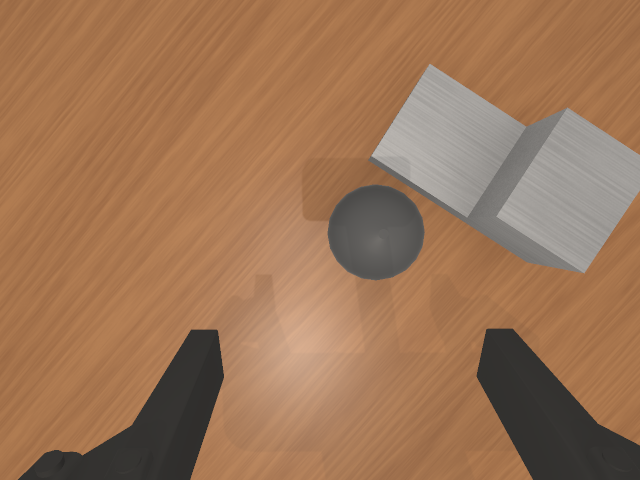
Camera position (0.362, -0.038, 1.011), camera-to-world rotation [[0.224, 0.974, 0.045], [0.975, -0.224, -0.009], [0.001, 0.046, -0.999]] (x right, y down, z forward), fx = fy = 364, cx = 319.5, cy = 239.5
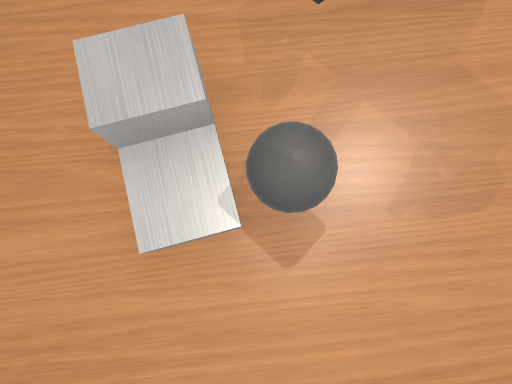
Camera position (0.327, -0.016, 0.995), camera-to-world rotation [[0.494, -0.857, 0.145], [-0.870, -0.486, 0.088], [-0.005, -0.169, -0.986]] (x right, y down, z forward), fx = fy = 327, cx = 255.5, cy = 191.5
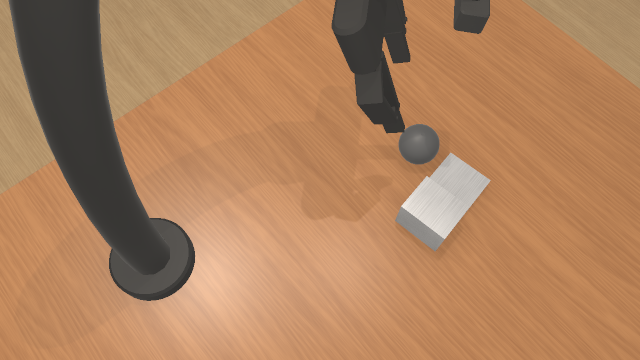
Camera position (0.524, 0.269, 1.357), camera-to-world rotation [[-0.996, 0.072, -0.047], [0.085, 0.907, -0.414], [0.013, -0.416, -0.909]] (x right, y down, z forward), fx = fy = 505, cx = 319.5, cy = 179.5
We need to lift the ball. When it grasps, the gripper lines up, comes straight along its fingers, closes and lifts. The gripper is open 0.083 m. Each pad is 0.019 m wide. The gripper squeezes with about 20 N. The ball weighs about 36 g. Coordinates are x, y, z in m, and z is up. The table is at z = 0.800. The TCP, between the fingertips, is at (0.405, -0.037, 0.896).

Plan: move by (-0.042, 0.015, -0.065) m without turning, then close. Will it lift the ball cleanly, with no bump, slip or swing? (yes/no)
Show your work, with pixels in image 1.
Open fingertips: (265, 218) and (434, 218)
Their height above the table: 0.032 m
Way in: clear.
The fingers overlap it by 0.020 m from their tips.
Width at the pads: 0.046 m
Once gripped, the pads press on it about 10° from head-on.
Weight: about 36 g
Center of mass: (375, 232)
The pads can hold that.
Answer: yes
